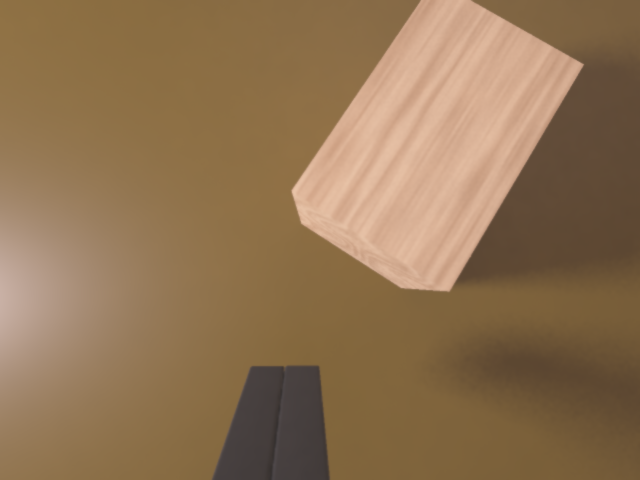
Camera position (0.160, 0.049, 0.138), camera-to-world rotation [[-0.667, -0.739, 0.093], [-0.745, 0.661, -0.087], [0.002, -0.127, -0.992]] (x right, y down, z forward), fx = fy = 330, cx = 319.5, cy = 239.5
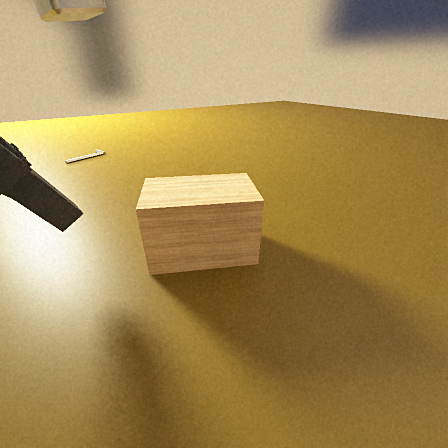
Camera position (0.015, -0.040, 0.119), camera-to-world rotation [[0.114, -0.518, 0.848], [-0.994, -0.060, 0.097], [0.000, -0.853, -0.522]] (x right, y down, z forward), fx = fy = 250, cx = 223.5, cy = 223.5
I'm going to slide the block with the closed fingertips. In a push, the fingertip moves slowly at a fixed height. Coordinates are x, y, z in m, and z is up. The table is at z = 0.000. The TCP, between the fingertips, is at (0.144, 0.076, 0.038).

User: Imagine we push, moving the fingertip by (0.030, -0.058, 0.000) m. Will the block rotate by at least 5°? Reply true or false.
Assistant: true

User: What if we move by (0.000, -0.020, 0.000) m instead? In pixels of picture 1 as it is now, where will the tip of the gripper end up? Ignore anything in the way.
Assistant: (336, 341)
